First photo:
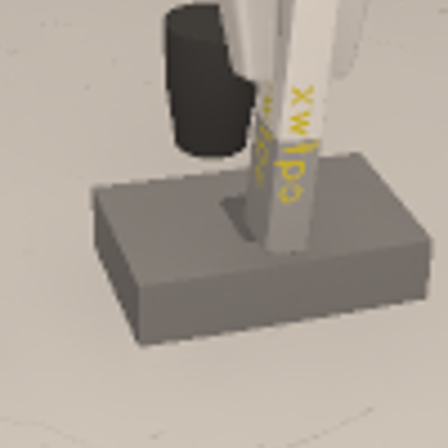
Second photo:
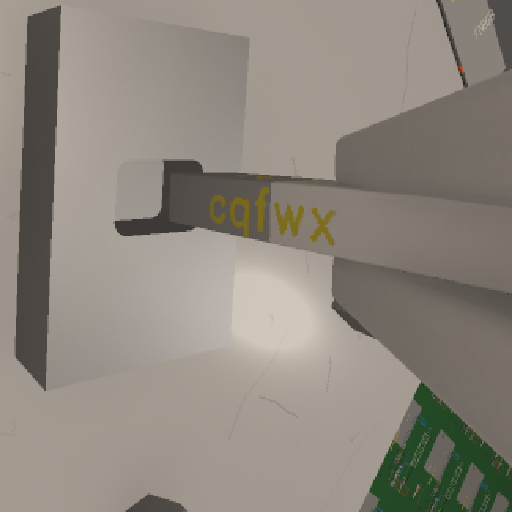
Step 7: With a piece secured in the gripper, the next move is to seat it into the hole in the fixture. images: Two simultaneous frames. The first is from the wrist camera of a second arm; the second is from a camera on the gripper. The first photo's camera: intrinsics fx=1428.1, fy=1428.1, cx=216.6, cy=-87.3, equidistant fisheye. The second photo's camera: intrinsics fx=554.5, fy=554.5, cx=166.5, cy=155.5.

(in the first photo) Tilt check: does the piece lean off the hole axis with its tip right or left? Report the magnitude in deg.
3.5 degrees left
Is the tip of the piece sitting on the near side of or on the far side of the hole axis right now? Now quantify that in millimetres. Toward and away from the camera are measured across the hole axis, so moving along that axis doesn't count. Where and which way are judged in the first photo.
9.2 mm to the near side
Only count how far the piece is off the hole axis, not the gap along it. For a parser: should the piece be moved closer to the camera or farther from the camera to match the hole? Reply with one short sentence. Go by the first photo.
It should be moved farther from the camera.
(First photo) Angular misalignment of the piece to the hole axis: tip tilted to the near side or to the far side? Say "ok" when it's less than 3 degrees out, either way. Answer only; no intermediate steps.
ok
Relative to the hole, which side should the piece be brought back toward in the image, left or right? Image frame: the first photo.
Left
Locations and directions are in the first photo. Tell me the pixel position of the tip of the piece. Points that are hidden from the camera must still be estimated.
(274, 235)
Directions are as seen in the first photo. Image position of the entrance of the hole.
(261, 216)
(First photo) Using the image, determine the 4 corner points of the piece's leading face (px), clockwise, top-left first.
(243, 219), (283, 216), (307, 251), (265, 255)
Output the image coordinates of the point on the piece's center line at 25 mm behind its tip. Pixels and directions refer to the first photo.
(286, 140)
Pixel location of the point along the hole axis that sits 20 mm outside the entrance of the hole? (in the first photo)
(264, 142)
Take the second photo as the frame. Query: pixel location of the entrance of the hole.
(161, 196)
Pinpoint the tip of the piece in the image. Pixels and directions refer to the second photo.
(200, 196)
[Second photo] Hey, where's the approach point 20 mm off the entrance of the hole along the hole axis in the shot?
(223, 213)
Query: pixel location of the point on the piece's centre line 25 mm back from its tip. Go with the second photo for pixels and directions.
(285, 207)
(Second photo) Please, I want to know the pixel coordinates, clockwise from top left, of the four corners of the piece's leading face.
(169, 172), (229, 172), (228, 217), (168, 221)
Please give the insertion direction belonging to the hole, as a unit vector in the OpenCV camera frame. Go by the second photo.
[-0.56, -0.09, 0.82]
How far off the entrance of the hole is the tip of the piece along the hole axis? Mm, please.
0.5 mm
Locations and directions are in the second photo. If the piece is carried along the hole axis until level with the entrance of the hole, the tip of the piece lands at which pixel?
(198, 195)
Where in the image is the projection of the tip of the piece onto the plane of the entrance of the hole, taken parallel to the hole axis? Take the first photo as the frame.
(274, 237)
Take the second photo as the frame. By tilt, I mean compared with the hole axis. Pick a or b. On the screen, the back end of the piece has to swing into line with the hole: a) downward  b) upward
a
